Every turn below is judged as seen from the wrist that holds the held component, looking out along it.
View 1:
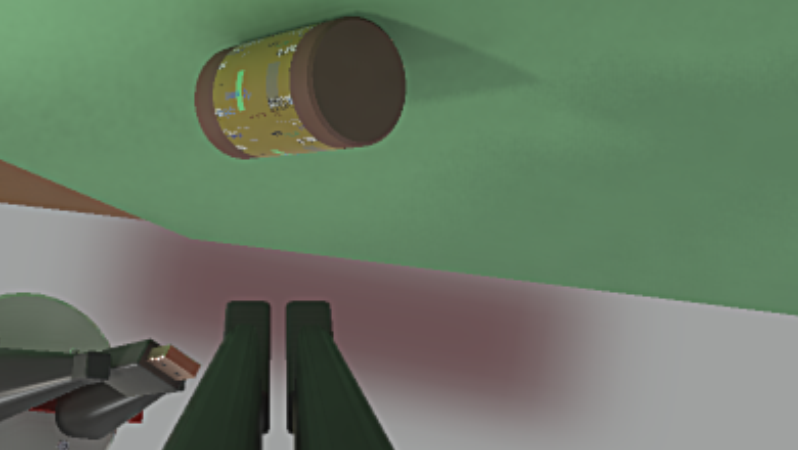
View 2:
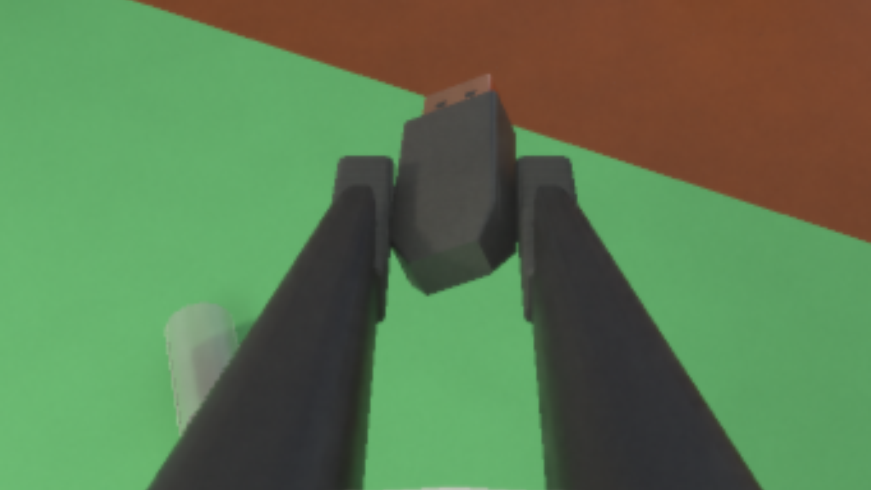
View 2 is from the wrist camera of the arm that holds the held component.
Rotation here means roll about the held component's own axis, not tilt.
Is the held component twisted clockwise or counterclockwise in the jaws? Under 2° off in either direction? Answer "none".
Counterclockwise
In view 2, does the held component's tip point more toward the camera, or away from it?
Away
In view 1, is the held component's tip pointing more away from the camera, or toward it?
Toward
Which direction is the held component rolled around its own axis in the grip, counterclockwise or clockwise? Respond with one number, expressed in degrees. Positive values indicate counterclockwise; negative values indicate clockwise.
23
